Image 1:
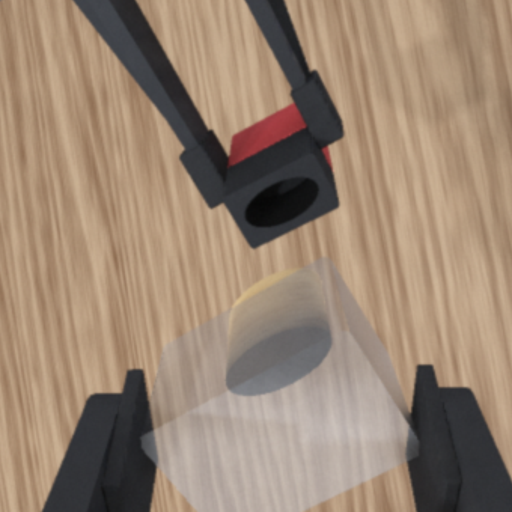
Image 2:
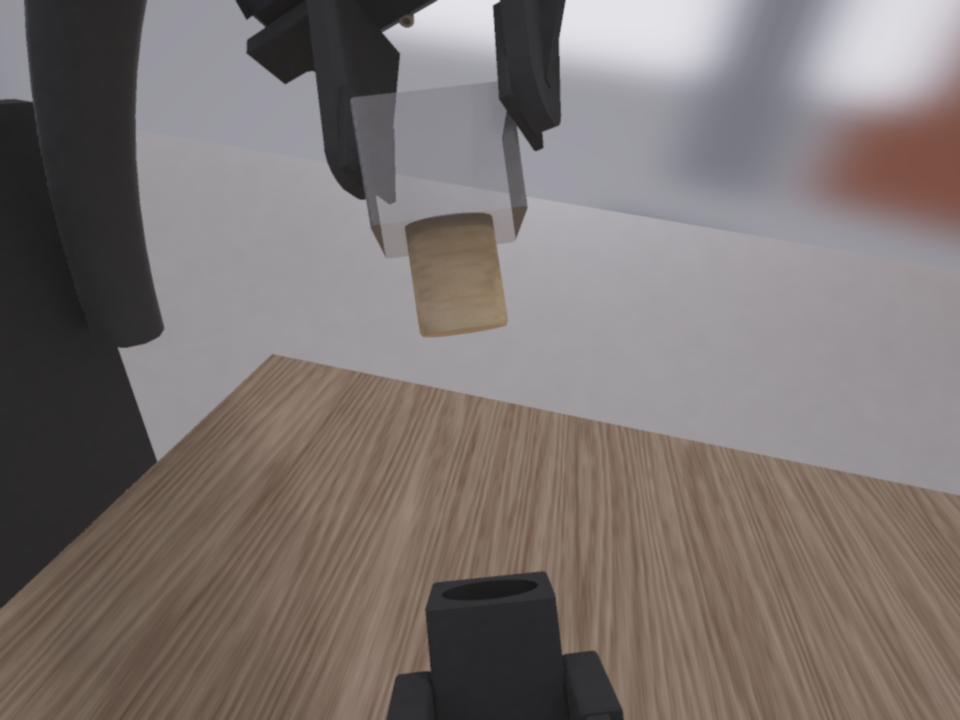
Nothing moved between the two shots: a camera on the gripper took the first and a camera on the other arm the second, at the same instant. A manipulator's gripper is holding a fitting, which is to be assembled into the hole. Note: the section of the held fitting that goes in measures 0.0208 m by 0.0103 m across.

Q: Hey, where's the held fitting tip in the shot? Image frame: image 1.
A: [274, 298]
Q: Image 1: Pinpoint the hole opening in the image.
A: [281, 202]
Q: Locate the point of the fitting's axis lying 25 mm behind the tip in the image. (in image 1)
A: [278, 359]
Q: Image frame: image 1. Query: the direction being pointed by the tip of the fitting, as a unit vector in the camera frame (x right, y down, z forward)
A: [-0.05, -0.50, 0.87]
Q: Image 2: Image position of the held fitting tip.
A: [464, 331]
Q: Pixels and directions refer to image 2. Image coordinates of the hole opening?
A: [489, 589]
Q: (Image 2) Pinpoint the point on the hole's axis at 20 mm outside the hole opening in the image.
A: [480, 499]
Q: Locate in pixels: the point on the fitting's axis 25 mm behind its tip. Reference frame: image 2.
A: [449, 226]
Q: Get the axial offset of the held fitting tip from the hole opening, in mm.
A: 59.1
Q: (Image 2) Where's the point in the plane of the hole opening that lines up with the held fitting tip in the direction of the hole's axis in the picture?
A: [491, 595]
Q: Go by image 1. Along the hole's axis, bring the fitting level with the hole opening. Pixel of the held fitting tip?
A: [274, 192]
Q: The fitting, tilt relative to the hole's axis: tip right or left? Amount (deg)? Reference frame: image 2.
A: 3° right
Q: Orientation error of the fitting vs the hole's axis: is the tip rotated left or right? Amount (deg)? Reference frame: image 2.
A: 3° right
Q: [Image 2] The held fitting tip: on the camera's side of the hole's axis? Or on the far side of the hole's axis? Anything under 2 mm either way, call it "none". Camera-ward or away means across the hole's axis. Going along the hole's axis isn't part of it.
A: Camera's side
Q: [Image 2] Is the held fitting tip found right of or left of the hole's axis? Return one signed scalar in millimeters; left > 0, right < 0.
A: -0.3
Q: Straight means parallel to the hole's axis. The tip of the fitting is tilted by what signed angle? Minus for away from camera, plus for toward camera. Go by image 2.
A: -2°
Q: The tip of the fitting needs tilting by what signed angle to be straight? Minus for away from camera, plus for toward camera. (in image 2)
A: +2°
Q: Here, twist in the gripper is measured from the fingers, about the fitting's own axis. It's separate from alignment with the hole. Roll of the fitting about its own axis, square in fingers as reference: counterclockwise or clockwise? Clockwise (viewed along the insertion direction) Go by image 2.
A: Counterclockwise
